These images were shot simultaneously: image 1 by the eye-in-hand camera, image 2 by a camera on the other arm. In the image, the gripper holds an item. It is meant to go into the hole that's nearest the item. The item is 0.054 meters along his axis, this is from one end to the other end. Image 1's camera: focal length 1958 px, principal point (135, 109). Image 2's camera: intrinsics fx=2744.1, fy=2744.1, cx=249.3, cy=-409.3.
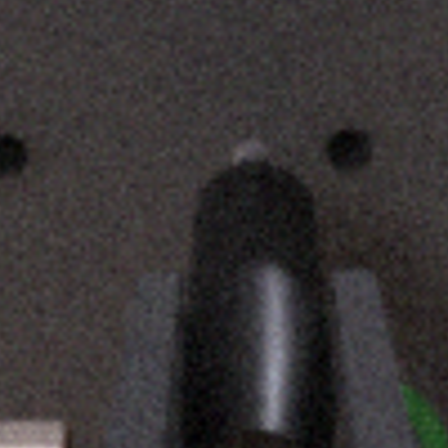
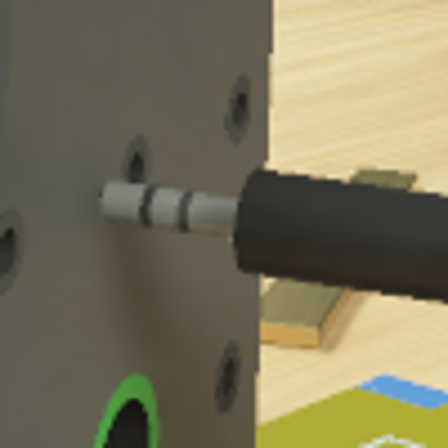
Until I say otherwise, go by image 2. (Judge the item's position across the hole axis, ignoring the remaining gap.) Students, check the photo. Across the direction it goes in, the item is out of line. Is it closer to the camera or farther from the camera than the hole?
Closer
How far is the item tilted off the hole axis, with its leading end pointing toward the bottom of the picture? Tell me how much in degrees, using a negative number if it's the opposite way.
0
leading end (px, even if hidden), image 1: (254, 158)
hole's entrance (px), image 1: (349, 150)
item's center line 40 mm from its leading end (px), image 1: (257, 370)
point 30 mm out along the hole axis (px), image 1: (372, 295)
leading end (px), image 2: (103, 199)
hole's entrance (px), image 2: (134, 173)
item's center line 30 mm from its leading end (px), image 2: (429, 246)
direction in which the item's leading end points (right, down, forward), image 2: [-0.94, -0.06, 0.34]
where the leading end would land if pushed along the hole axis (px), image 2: (101, 199)
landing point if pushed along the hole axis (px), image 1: (254, 158)
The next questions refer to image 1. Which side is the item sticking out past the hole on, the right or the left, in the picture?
left
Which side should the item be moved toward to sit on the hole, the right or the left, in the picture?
right
